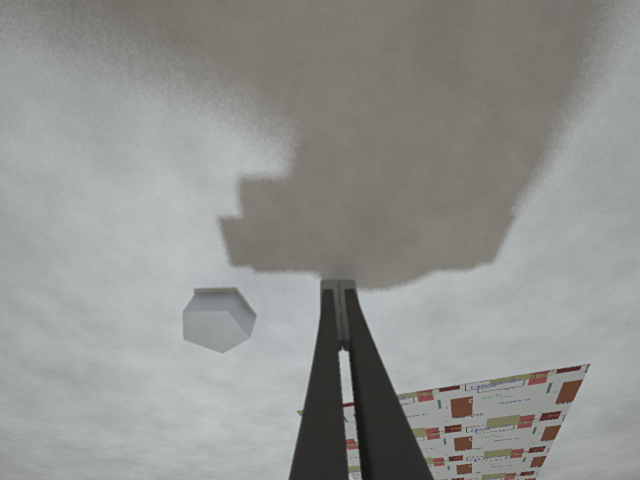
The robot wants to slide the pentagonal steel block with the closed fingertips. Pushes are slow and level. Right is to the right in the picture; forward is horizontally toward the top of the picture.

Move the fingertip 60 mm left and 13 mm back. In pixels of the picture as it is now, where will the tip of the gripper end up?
(218, 303)

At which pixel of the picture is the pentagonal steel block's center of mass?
(218, 321)

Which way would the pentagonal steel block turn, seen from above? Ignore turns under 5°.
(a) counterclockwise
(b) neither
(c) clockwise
a
